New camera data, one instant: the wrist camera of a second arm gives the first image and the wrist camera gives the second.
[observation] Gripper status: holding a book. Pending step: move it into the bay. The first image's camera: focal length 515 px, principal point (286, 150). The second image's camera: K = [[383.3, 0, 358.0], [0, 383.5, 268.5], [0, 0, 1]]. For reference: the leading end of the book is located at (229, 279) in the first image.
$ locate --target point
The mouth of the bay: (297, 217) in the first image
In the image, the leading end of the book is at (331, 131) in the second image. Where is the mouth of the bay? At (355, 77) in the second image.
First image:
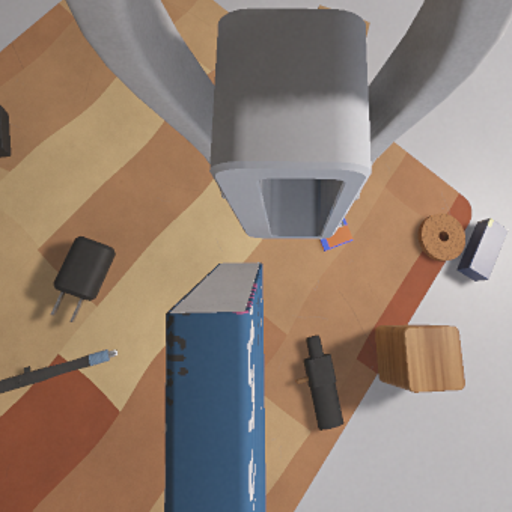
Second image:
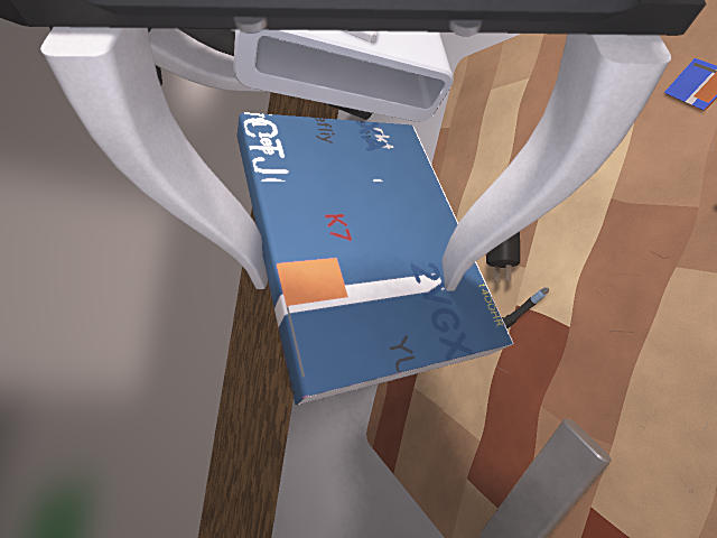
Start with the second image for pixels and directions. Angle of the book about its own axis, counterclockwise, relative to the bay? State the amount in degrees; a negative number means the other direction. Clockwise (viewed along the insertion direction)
-1
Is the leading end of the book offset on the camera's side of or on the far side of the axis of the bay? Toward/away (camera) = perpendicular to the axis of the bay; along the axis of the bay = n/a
Far side
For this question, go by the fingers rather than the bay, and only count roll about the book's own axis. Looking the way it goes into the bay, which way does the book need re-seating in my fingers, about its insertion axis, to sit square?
Counterclockwise
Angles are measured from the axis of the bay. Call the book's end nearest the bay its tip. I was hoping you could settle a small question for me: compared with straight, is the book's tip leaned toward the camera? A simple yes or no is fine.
Yes
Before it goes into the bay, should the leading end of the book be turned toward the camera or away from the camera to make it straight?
away
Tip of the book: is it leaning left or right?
Left.
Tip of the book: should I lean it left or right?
Right.
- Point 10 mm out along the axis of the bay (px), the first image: (297, 251)
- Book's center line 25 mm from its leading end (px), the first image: (229, 377)
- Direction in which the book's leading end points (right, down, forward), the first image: [-0.02, -0.99, 0.11]
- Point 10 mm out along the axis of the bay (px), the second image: (357, 92)
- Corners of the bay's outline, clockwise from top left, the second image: (258, 35), (447, 82), (429, 110), (254, 72)
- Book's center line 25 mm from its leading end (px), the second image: (345, 170)
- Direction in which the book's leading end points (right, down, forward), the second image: [-0.28, -0.88, 0.39]
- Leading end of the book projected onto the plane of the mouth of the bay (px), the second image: (328, 104)
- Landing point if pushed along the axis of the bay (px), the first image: (232, 211)
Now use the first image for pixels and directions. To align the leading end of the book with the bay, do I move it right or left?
Right
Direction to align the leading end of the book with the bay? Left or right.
Right
